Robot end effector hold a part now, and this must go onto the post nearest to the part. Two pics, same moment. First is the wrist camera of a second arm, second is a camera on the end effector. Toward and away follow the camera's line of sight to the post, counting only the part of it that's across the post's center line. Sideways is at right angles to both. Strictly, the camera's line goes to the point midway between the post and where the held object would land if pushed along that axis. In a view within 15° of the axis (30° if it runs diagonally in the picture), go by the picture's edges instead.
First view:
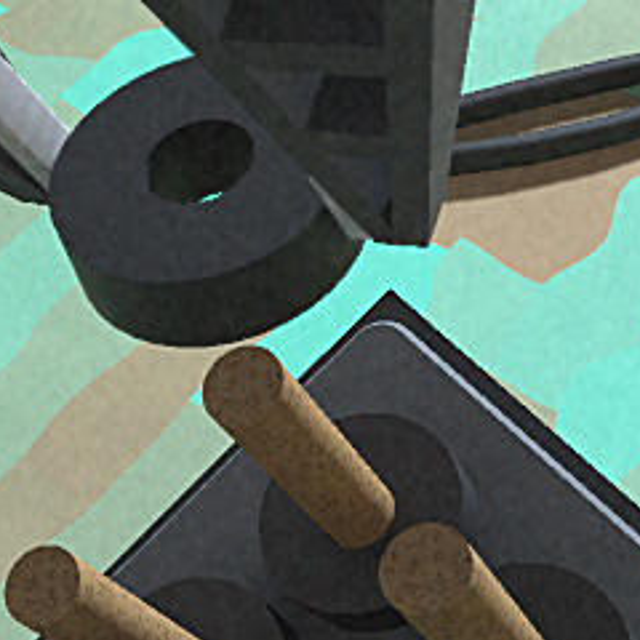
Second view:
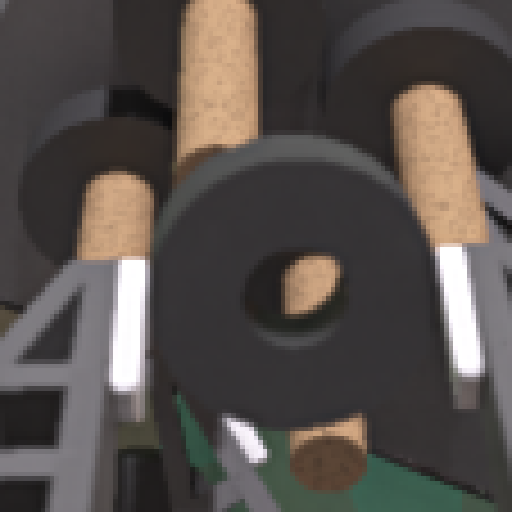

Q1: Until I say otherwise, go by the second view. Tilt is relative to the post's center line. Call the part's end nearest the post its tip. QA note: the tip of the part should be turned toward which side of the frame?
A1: Right
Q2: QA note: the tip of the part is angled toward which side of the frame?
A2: Left
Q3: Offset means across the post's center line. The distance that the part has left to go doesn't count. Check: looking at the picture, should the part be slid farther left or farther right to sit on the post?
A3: Farther left
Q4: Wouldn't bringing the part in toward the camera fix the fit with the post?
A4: No
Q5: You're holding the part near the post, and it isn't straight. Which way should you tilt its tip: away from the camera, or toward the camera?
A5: toward
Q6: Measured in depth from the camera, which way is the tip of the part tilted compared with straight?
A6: Away from the camera
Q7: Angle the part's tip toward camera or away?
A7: toward
